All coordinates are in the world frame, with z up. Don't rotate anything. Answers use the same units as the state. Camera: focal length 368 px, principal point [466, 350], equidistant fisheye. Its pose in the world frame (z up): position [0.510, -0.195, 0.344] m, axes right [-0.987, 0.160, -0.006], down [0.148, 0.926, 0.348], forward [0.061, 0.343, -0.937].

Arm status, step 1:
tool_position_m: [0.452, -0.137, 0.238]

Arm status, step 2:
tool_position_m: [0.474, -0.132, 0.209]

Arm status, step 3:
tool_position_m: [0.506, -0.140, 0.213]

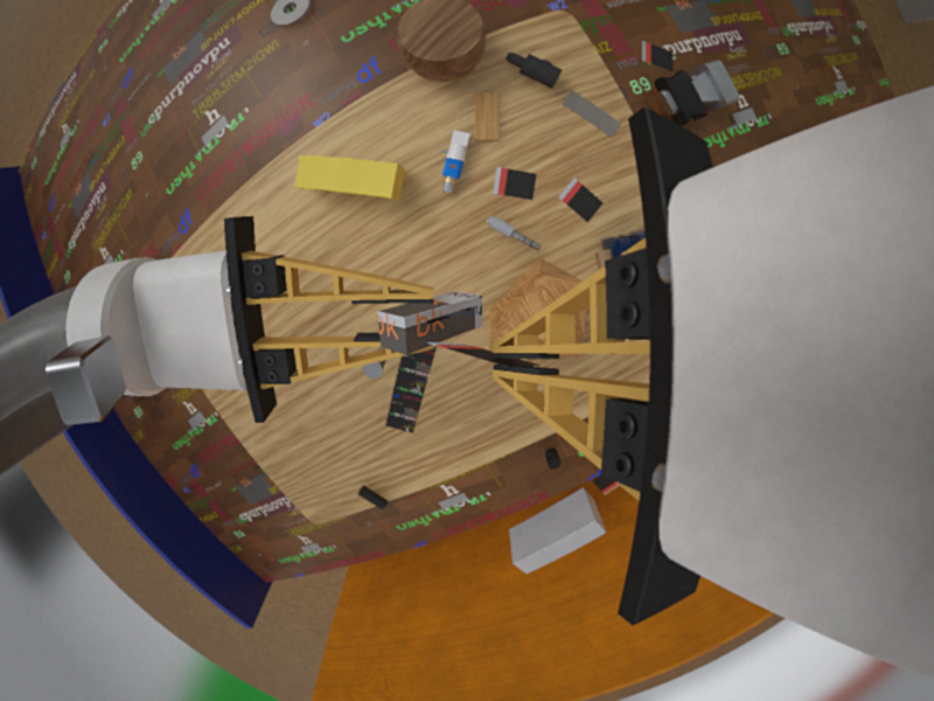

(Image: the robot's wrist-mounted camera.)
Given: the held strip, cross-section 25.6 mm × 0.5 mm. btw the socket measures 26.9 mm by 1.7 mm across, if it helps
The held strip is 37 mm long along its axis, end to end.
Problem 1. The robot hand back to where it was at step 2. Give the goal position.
[0.474, -0.132, 0.209]
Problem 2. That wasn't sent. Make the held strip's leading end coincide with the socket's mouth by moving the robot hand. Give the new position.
[0.503, -0.151, 0.209]
